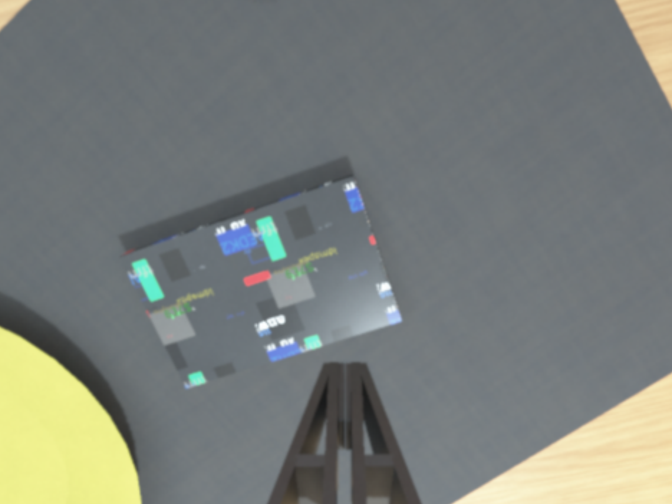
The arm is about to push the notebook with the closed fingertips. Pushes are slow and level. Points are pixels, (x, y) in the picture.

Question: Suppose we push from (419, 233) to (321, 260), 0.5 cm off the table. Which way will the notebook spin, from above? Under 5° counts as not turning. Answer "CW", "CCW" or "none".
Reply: none
